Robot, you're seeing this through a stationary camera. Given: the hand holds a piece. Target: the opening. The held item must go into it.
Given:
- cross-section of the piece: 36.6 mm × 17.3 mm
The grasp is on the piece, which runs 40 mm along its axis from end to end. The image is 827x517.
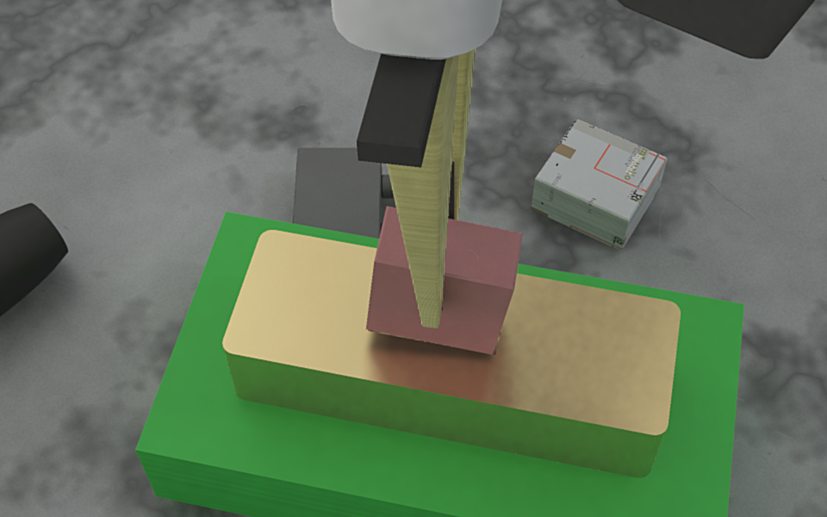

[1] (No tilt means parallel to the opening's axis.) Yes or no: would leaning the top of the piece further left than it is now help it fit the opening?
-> yes
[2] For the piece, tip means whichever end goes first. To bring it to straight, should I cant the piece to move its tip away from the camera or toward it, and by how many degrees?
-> Tip toward the camera, 3.8°
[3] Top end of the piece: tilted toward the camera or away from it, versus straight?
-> Toward
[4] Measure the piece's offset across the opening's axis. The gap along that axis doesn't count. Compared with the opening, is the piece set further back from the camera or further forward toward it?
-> Further forward
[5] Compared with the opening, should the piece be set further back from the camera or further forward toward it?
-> Further back
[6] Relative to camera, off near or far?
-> Near
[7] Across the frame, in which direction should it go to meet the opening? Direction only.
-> right
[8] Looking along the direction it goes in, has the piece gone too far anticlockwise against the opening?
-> Yes
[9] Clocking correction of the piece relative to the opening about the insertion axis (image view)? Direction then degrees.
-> CW 2.5 deg
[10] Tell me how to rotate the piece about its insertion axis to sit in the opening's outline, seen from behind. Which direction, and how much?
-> Clockwise, 2.5 degrees
